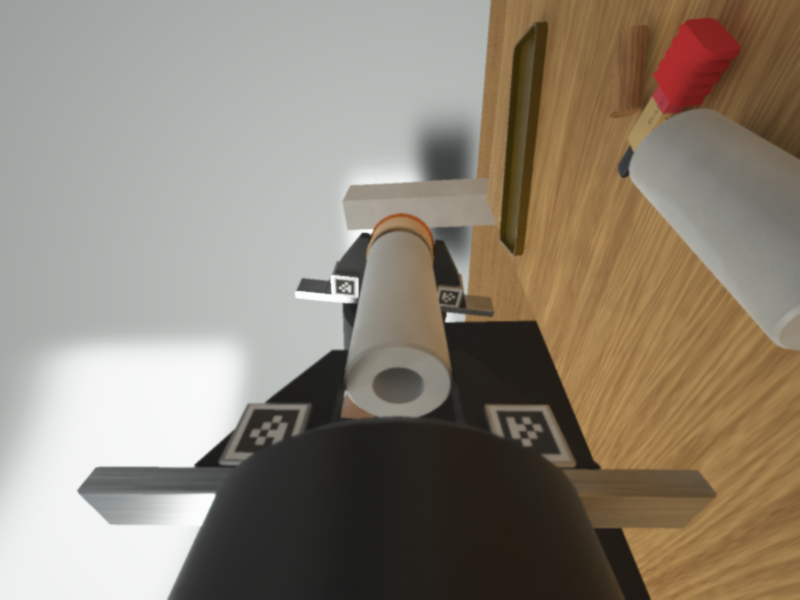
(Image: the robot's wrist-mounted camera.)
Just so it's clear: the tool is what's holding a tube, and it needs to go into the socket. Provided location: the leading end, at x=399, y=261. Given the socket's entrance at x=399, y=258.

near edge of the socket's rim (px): x=404, y=228
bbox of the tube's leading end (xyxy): [367, 231, 430, 288]
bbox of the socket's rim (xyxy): [368, 227, 430, 286]
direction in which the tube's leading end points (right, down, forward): [0.00, -0.54, 0.84]
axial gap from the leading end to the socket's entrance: 5 mm
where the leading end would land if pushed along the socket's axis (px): x=399, y=258
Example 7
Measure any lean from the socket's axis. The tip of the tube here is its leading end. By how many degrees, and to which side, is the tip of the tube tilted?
3° to the left
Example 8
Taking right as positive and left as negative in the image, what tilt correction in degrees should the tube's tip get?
3°
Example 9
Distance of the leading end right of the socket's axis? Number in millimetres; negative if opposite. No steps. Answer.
0
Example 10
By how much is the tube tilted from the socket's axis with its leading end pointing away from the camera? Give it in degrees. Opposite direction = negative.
-5
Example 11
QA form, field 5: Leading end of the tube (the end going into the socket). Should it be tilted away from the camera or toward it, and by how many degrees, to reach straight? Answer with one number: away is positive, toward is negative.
5°
